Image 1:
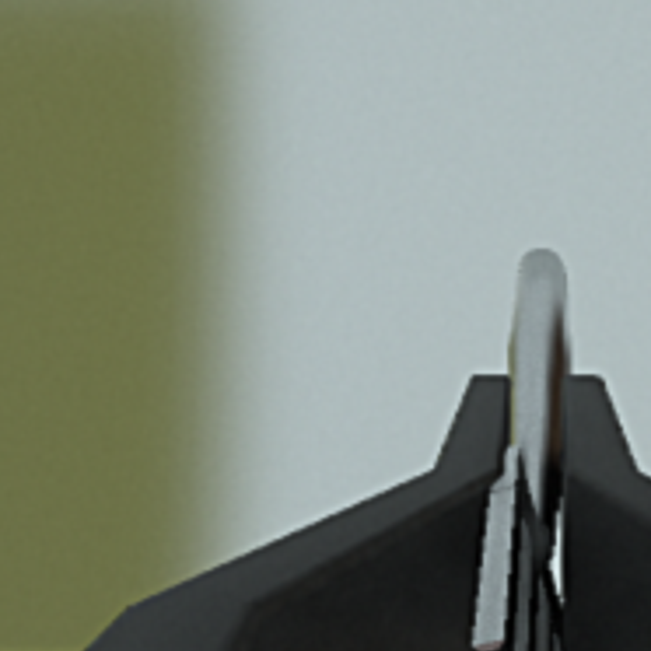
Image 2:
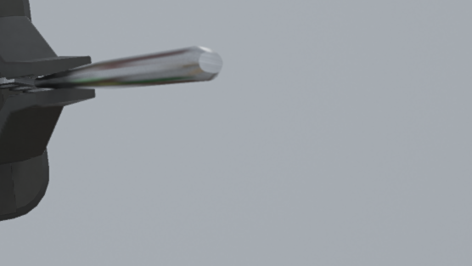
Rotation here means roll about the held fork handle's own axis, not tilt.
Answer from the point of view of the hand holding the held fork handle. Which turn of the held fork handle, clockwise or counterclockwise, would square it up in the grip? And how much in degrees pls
clockwise, 15°

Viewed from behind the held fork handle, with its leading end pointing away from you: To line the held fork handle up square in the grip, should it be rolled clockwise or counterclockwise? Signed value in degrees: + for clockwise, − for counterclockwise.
15

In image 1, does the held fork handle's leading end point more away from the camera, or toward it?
away

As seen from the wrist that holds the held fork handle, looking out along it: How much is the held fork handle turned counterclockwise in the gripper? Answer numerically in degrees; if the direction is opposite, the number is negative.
15

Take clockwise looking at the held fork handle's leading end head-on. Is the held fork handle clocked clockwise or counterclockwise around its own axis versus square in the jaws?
clockwise
